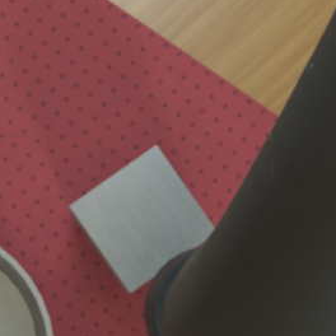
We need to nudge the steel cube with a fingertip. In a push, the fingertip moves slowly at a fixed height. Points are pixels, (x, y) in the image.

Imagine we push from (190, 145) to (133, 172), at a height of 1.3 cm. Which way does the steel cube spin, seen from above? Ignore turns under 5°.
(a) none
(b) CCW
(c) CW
b

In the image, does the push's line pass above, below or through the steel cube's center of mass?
Above it

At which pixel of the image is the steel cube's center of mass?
(140, 221)

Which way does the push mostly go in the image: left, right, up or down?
left
